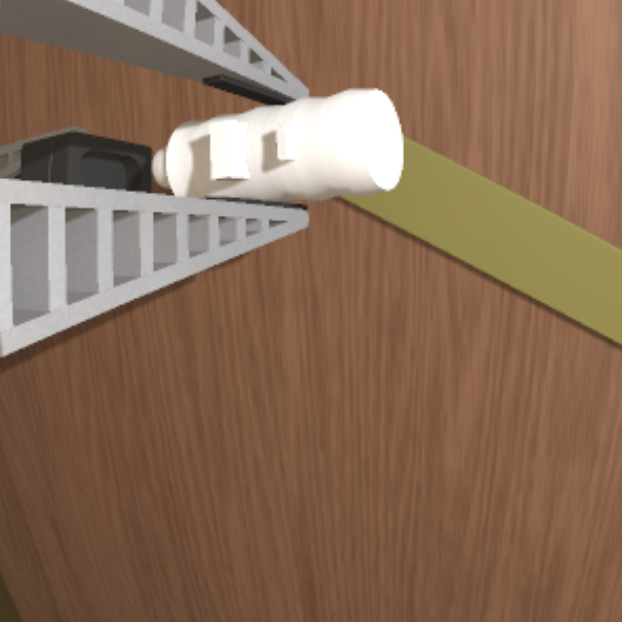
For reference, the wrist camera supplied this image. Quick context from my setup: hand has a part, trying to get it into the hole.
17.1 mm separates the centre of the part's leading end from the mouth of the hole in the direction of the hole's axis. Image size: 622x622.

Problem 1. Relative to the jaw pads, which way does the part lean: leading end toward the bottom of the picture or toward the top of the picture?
down
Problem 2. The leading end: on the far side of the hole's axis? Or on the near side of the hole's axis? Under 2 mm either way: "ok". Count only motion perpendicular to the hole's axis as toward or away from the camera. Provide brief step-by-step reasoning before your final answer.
Leading end at [180, 169], hole at [111, 172]
Gap along the axis ≈ 17.1 mm
Pushed straight in, it lands at [136, 175]
Its miss has a component of 24.4 px to the far side
Scale that way ≈ 2.62 px/mm
Offset = 24.4 / 2.62 = 9.3 mm
So: far side
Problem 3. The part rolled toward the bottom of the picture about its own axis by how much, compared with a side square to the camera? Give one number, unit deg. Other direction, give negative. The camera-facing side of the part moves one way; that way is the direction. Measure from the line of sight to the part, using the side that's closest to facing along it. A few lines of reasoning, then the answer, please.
Across its leading end, its midline runs from [179, 151] to [181, 188]
Square to the camera, that would run from [177, 151] to [183, 188]
So it's rolled about 9° toward the top of the picture
So: -9
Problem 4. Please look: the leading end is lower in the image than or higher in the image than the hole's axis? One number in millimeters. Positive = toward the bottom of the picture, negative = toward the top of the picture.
2.0
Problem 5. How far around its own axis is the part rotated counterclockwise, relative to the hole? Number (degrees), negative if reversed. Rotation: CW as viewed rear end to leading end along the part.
4
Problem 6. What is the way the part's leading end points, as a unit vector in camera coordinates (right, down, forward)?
[-0.92, 0.05, 0.39]
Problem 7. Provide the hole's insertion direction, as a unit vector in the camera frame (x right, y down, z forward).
[-0.91, 0.02, 0.41]
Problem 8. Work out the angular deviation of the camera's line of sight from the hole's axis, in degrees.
41°
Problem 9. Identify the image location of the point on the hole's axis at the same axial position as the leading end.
[155, 165]
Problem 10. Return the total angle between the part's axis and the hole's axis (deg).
2°
